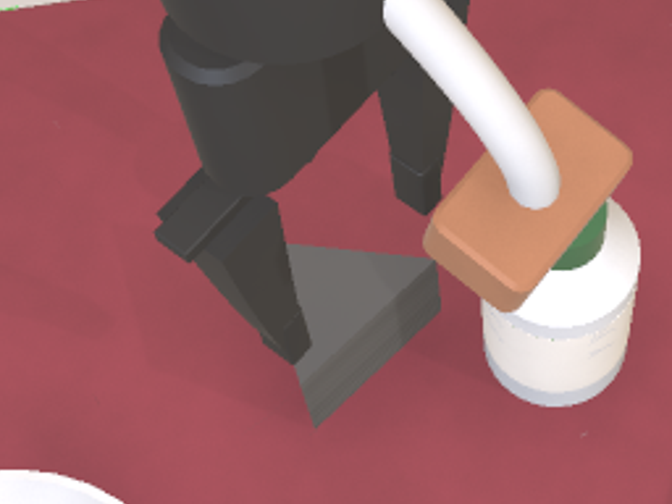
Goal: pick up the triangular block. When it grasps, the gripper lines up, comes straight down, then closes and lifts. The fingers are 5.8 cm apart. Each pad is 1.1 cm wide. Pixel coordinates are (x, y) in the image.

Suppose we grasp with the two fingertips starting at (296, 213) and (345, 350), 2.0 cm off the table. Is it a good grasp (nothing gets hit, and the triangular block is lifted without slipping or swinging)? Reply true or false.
false
